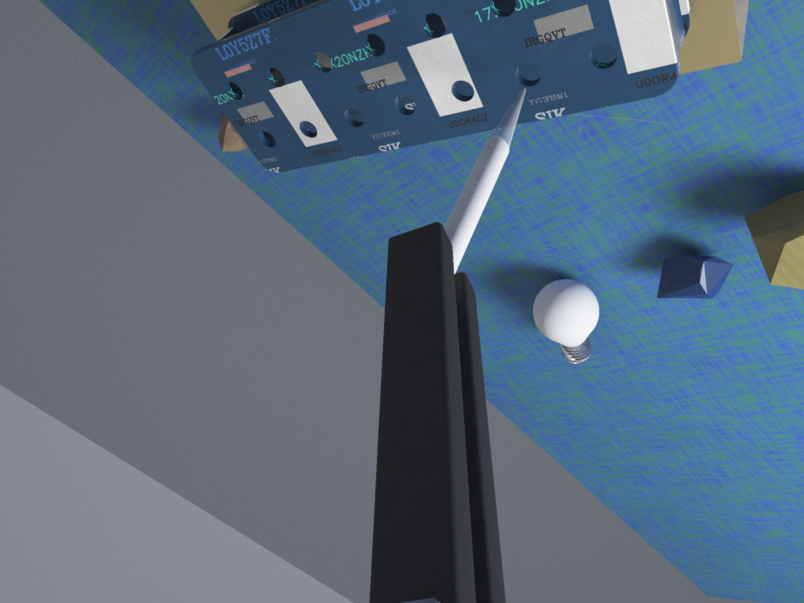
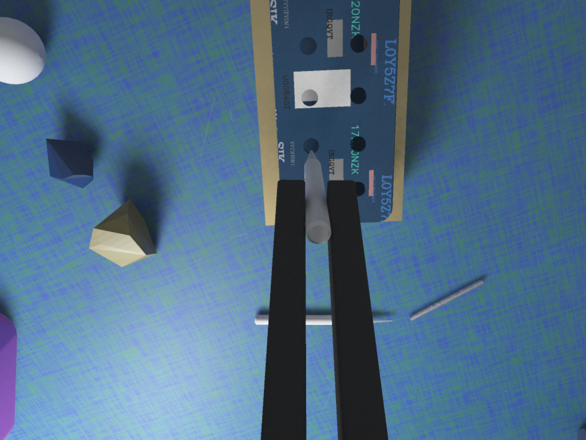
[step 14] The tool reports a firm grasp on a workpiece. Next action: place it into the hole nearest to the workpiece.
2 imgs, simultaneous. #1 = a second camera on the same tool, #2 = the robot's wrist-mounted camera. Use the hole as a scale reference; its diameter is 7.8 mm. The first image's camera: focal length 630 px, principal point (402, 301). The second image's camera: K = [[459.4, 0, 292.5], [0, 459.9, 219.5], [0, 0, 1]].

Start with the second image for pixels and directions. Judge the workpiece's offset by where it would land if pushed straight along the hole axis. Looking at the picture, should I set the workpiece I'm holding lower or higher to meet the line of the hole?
higher
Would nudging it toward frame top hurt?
No
